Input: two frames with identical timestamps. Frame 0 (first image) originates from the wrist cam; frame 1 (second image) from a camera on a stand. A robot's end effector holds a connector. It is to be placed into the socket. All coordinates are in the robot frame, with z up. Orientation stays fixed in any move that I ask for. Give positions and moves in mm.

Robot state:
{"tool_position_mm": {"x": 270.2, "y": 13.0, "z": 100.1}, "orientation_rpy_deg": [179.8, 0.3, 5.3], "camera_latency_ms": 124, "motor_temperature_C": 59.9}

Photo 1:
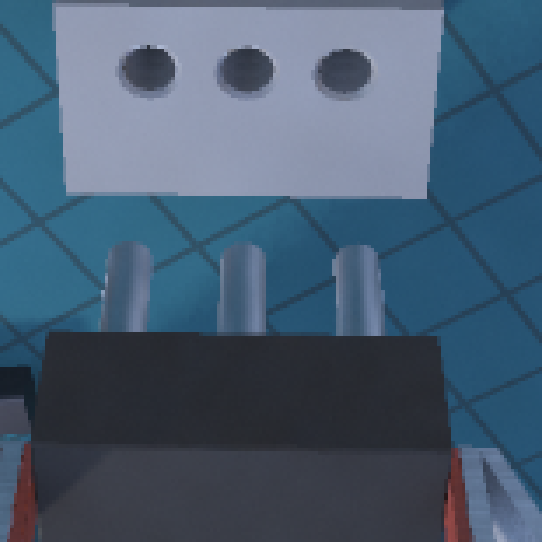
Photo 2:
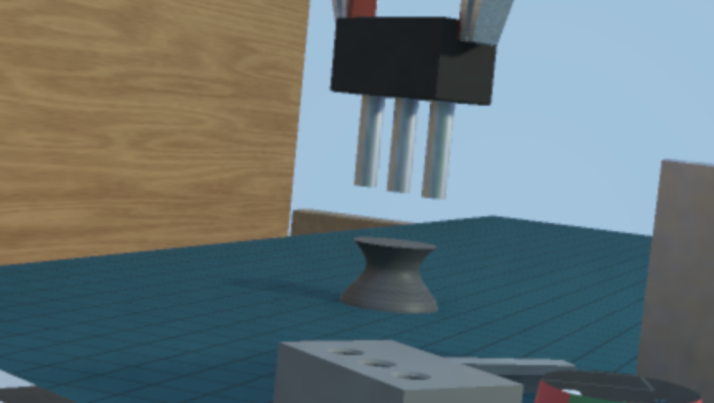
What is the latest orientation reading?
[179.8, 0.3, 5.3]
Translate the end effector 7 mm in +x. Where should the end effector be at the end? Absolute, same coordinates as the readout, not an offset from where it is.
{"x": 277.2, "y": 13.0, "z": 100.1}
